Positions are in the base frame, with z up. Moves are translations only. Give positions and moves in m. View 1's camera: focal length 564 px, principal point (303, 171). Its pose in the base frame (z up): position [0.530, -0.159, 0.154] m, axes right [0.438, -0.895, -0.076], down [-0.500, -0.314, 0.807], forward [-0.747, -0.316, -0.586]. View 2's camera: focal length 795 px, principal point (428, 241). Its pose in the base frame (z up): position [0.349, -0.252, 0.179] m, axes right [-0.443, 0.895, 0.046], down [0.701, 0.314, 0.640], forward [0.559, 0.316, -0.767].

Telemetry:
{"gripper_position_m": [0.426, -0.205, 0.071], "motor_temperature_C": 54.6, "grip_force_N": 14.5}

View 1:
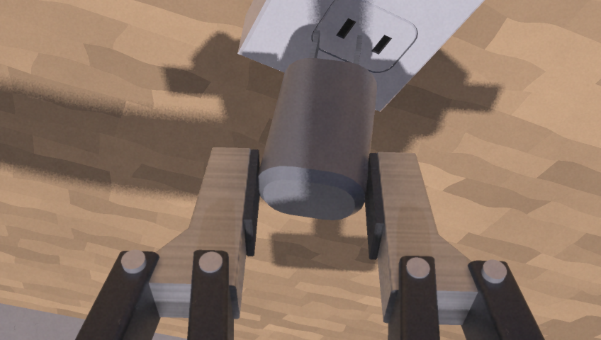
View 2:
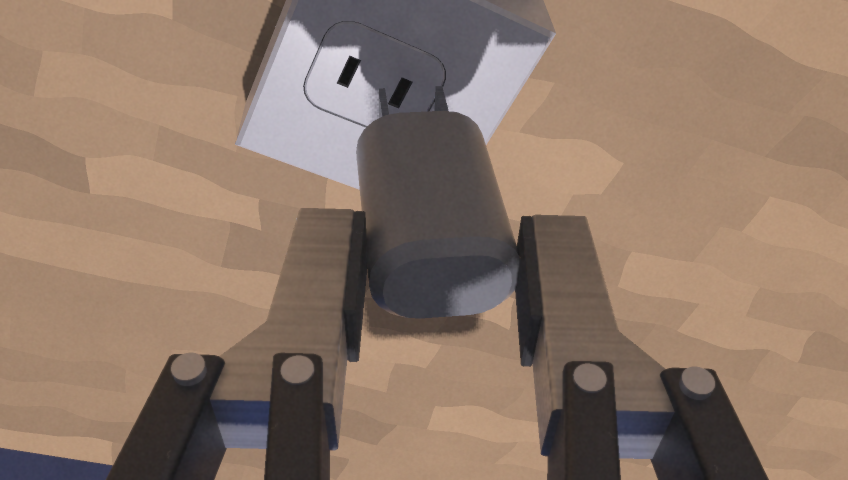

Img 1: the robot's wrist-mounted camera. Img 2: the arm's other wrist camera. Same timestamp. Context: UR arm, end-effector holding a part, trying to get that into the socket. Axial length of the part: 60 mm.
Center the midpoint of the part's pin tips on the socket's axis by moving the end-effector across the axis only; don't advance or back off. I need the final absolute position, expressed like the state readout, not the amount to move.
[0.428, -0.213, 0.071]
